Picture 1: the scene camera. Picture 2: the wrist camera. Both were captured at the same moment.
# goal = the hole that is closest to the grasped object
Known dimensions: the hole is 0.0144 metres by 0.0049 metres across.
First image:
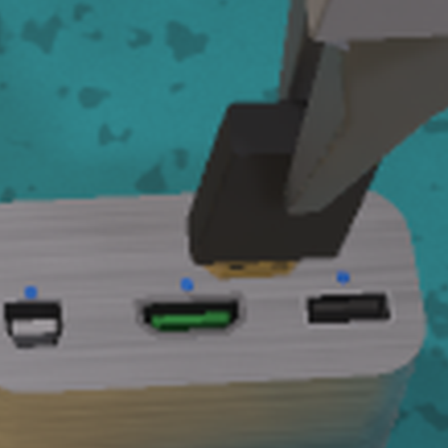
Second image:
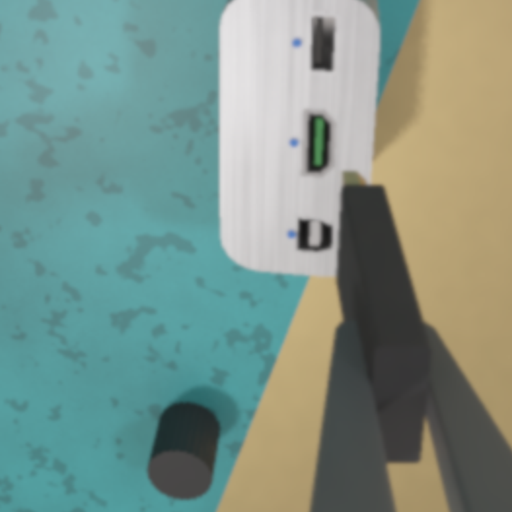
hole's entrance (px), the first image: (191, 316)
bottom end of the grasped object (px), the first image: (251, 263)
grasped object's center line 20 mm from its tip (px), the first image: (274, 206)
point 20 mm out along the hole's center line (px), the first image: (207, 247)
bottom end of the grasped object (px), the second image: (352, 202)
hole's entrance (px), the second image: (318, 143)
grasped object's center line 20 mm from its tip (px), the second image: (369, 276)
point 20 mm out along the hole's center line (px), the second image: (315, 199)
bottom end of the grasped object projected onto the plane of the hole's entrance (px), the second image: (352, 127)
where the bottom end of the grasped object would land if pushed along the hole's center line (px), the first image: (227, 355)
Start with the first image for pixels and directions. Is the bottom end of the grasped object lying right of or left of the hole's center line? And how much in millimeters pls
7 mm right
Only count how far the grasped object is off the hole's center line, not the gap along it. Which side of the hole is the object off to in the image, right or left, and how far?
Right, 7 mm
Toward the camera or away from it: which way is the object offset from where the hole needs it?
Toward
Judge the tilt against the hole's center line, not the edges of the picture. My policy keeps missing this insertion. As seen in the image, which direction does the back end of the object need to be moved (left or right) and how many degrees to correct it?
Left, 2.9 degrees
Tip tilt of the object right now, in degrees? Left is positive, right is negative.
+2.9°
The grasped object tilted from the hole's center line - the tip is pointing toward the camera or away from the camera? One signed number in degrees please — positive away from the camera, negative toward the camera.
+6.8
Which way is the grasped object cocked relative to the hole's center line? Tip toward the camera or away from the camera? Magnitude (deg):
6.8° away
